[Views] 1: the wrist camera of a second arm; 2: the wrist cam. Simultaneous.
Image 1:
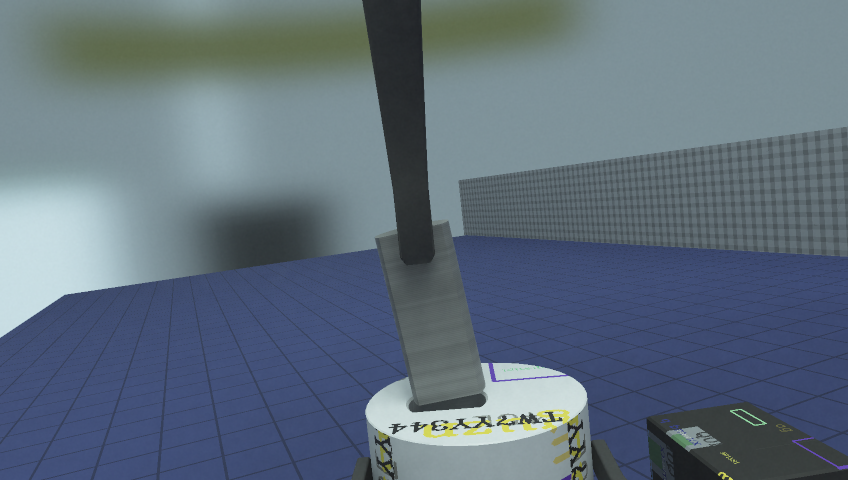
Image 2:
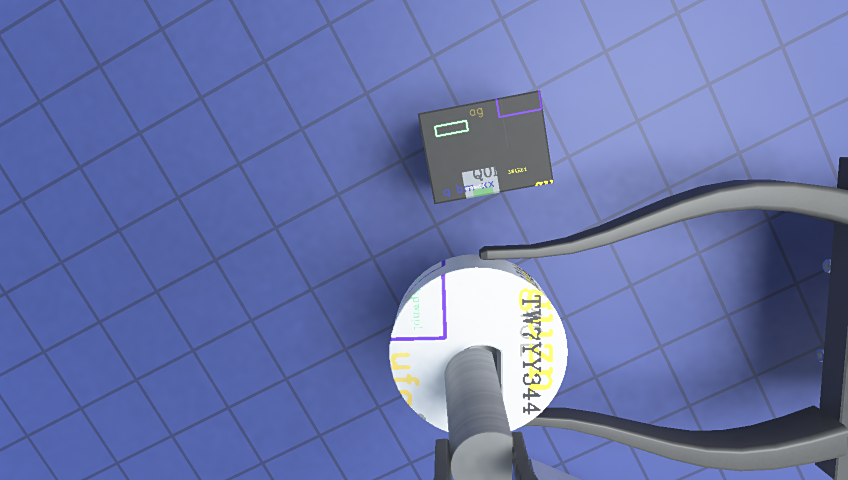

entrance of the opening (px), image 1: (446, 400)
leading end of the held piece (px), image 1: (449, 391)
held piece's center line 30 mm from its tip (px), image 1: (423, 280)
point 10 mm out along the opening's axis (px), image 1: (443, 362)
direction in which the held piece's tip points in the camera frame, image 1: [0.23, 0.97, 0.11]
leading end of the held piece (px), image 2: (474, 375)
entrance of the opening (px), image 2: (482, 375)
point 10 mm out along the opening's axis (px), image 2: (484, 389)
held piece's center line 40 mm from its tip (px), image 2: (488, 456)
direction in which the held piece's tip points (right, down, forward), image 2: [0.00, -0.29, 0.96]
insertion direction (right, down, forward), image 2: [0.04, -0.17, 0.99]
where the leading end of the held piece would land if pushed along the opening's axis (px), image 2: (474, 373)
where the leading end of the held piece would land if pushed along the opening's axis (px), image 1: (450, 396)
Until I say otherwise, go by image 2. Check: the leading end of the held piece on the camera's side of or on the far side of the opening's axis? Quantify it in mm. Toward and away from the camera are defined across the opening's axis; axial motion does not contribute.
camera's side, 1.1 mm
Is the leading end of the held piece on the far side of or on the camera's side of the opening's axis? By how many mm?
camera's side, 1.1 mm
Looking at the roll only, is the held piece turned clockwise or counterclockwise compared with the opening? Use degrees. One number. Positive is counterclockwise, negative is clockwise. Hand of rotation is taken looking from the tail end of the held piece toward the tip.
0
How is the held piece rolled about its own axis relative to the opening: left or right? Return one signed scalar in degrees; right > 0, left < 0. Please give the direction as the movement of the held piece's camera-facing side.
0
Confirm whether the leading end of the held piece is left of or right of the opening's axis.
left
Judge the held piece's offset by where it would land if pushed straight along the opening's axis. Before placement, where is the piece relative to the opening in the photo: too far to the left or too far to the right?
It's too far to the left.
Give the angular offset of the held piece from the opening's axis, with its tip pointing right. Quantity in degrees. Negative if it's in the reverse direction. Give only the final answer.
-1
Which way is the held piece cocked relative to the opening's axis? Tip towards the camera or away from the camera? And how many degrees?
towards, 7 degrees
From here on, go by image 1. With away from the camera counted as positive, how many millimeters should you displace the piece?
-2.6 mm
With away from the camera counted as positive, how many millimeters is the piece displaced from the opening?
2.6 mm
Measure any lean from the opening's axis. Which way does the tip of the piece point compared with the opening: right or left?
Right
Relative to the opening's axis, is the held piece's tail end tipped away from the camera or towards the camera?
towards
